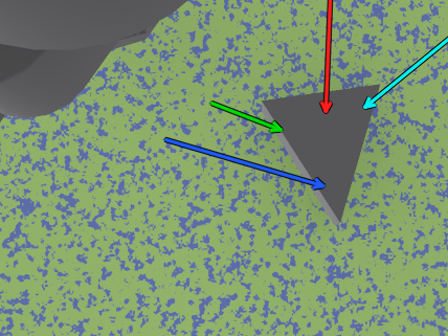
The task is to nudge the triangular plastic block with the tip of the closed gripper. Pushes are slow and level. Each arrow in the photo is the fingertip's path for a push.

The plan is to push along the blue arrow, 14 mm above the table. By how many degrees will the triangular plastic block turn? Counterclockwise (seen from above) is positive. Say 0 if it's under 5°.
26
